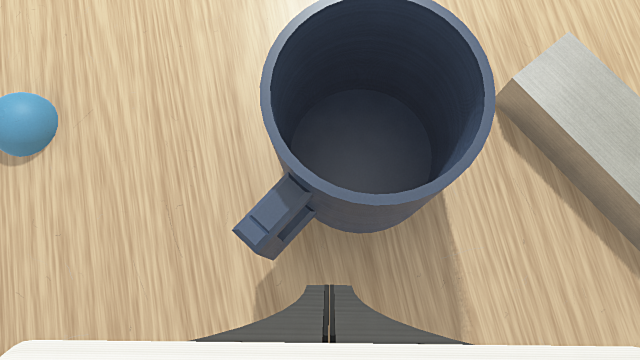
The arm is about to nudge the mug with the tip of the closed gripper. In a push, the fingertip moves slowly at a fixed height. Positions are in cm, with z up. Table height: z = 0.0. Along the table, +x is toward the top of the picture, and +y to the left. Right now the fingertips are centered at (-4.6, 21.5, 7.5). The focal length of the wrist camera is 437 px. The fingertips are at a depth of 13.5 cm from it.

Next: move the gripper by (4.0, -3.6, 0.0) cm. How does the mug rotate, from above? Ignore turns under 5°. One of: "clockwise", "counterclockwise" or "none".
counterclockwise

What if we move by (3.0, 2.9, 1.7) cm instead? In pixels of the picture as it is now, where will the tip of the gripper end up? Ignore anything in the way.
(227, 192)

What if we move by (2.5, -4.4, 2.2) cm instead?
(490, 205)
